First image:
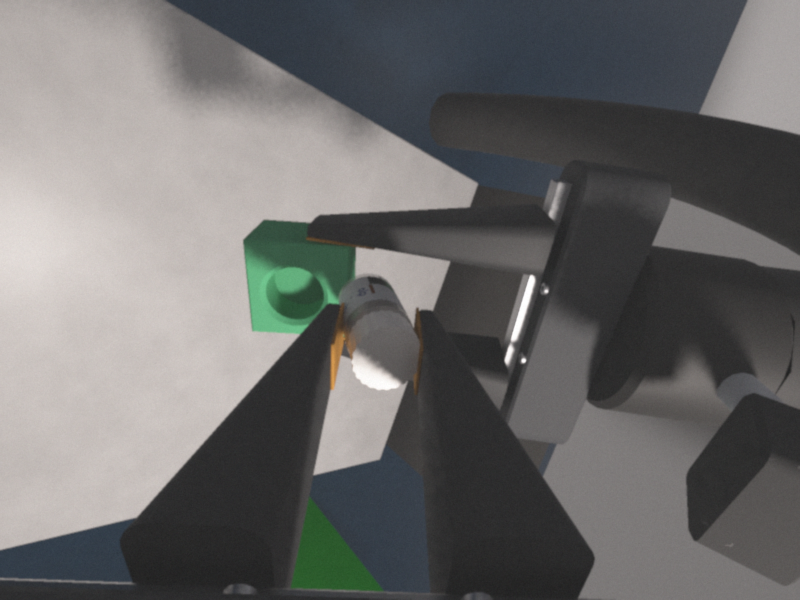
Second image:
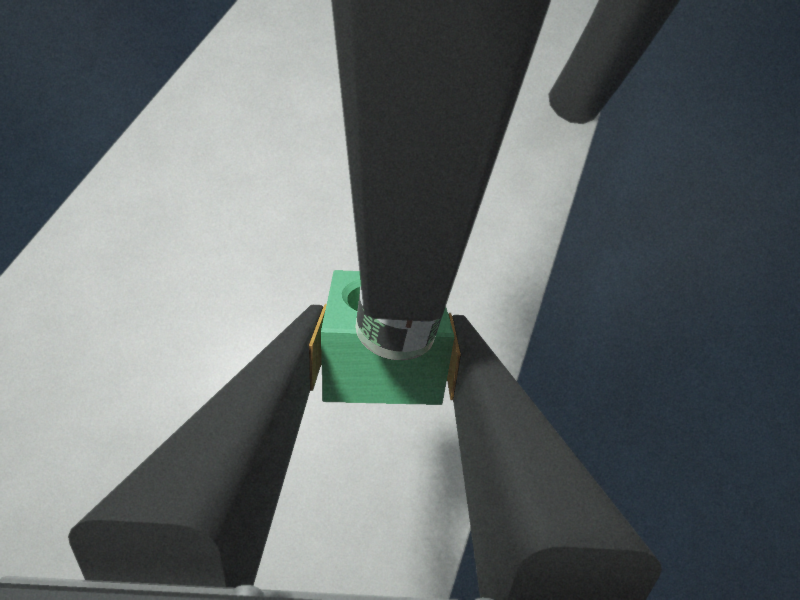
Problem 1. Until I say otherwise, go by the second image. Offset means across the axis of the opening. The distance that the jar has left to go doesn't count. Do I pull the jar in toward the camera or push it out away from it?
Push it out away from the camera, 30.4 mm.

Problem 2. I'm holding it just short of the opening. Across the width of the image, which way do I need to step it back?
To the left.

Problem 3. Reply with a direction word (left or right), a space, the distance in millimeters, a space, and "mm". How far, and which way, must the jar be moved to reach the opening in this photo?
left 5.2 mm

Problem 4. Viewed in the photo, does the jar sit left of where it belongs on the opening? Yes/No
No

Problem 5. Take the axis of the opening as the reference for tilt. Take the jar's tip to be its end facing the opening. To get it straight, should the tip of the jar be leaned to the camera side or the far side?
Lean it 11° to the camera side.

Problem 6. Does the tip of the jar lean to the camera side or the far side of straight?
It leans to the far side, by 11°.

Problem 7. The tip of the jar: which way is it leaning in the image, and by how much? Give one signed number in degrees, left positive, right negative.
5°

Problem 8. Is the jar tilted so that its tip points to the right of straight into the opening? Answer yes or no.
no
